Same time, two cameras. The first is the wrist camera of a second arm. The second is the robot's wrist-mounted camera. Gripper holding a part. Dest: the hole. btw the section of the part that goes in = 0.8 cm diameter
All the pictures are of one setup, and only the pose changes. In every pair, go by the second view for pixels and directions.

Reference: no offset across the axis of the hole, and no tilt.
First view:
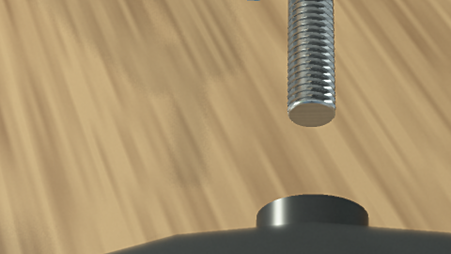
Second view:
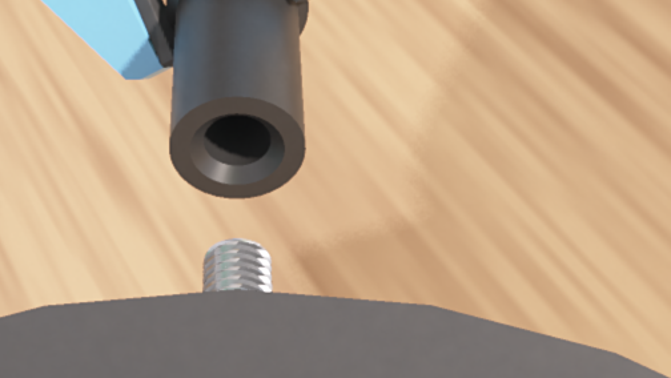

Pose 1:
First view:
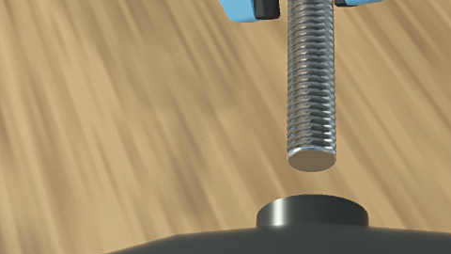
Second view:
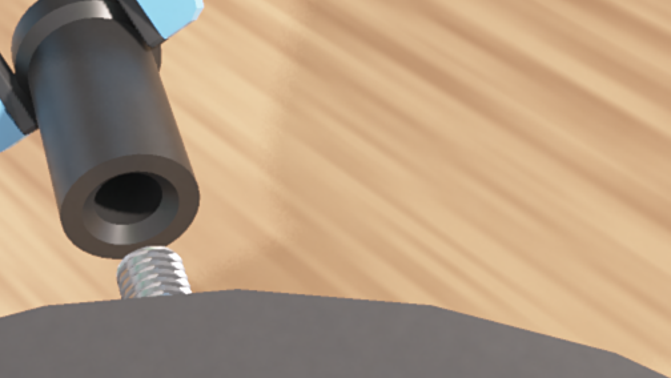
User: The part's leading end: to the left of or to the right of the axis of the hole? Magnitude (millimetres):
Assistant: 0.0 mm
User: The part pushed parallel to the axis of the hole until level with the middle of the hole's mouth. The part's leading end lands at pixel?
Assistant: x=131, y=208
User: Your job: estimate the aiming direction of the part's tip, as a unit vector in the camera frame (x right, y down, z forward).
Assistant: [-0.24, -0.74, 0.63]
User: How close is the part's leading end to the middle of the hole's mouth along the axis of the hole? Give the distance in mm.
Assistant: 10.1 mm

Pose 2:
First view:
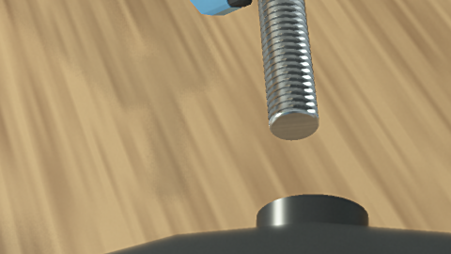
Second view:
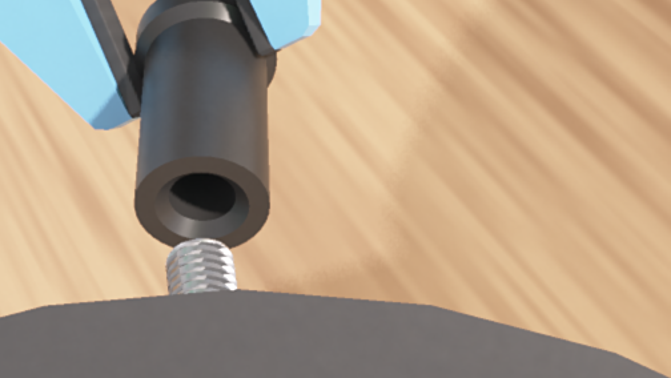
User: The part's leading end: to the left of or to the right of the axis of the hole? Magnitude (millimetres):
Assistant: left, 0.2 mm
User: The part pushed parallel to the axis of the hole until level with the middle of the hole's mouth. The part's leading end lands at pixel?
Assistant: x=201, y=177
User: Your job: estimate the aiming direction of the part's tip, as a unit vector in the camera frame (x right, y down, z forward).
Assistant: [-0.10, -0.77, 0.63]
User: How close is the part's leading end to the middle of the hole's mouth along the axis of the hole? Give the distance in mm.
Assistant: 13.7 mm

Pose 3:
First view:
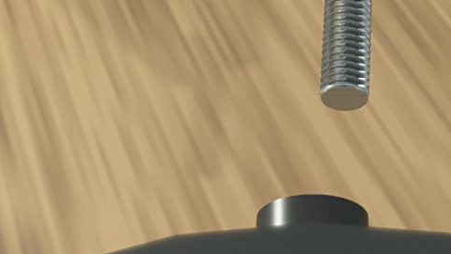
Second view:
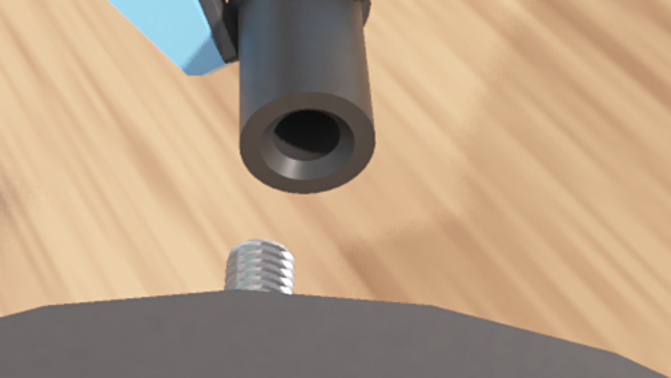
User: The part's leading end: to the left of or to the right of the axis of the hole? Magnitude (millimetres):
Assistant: left, 6.0 mm
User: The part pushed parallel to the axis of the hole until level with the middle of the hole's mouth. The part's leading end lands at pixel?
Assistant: x=258, y=145
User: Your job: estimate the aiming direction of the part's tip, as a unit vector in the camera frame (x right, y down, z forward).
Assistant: [0.08, -0.77, 0.63]
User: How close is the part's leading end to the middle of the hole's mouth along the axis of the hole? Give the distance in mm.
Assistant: 19.4 mm
